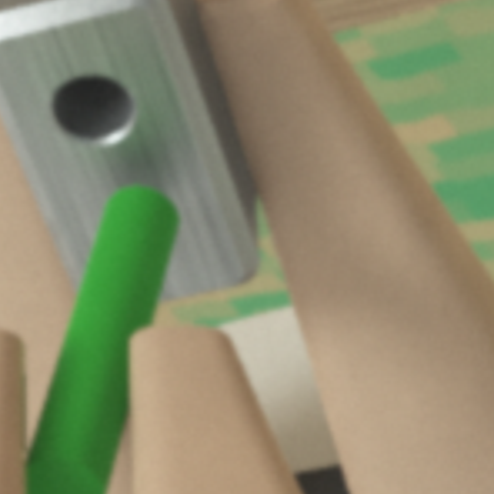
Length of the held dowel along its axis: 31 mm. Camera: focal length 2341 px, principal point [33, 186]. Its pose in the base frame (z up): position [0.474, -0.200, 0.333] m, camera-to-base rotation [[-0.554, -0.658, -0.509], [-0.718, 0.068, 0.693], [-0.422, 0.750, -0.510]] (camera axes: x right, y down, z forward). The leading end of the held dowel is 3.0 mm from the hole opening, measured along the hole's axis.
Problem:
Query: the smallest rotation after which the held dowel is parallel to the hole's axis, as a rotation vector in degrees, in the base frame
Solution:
[7, -7, -3]
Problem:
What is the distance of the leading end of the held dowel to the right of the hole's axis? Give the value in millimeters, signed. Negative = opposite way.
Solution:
4.0
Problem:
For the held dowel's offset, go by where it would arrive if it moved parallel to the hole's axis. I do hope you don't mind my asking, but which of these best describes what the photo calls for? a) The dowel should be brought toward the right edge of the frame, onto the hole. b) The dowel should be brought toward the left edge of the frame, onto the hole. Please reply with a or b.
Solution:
b
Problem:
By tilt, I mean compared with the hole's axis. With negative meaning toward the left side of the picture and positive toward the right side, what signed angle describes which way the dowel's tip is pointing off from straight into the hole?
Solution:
+9.6°
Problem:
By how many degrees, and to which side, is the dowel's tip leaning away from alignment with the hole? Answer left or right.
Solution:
9.6 degrees, right
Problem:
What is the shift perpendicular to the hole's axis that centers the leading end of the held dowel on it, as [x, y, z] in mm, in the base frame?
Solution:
[8.8, -0.9, -0.5]
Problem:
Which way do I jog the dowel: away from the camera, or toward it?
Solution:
toward
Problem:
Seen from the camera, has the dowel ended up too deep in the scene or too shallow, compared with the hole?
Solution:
Too deep
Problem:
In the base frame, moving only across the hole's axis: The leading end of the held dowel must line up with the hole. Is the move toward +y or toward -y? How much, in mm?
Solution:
-y, 0.9 mm
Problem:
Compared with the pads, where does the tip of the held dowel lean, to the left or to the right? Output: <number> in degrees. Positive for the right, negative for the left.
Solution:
12.0
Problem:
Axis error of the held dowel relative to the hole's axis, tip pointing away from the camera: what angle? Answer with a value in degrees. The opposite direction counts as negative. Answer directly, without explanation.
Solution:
2.6
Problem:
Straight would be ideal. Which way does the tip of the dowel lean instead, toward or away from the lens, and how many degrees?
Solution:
Away from the lens, 2.6°
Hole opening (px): [92, 110]
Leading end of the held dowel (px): [142, 216]
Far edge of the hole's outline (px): [92, 142]
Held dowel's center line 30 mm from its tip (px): [63, 484]
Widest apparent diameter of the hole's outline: 81 px
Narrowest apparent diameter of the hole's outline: 64 px
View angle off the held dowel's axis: 38.3 deg
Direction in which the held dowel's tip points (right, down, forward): [0.21, -0.59, 0.78]
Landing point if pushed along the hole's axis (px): [142, 192]
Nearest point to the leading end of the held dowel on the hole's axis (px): [91, 134]
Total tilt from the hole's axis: 10.0 deg
